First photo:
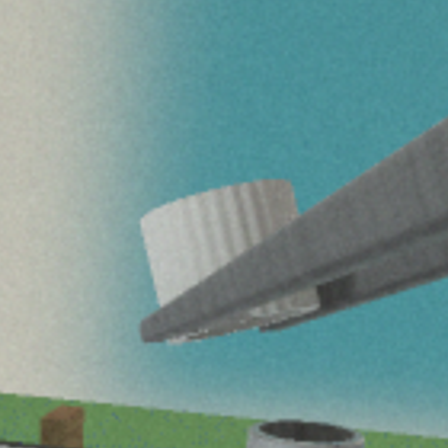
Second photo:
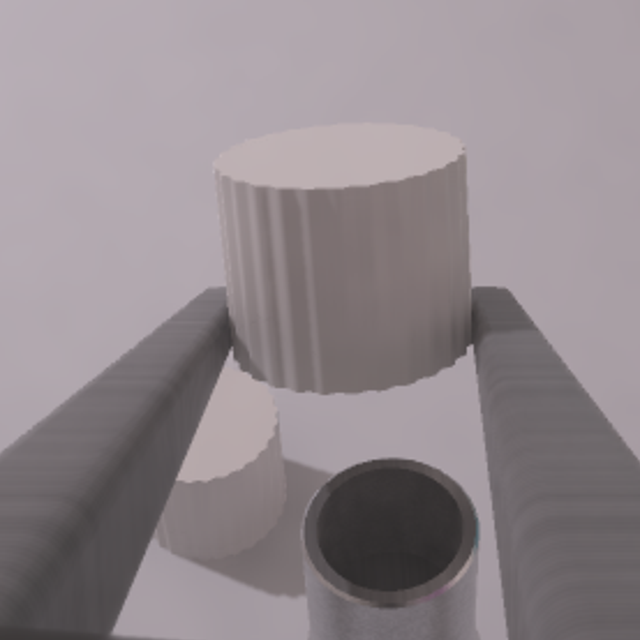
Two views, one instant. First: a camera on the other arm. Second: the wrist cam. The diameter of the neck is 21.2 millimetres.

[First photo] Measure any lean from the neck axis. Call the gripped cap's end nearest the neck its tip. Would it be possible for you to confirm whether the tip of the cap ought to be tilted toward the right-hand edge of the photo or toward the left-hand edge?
It ought to be tilted toward the left-hand edge.
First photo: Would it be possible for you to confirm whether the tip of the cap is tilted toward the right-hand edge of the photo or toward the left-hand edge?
It is tilted toward the right-hand edge.
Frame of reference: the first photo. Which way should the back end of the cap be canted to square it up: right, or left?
It should be canted right.
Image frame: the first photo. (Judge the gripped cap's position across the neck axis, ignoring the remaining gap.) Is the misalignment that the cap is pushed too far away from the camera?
Yes
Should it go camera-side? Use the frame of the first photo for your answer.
Yes.
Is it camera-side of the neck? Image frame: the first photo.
No.
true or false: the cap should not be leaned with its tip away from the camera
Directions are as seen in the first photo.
false
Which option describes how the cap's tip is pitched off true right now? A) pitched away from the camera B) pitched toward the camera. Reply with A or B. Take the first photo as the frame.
B
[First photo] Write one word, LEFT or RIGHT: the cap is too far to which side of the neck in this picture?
LEFT
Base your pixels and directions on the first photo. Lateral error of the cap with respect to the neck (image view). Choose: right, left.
Left
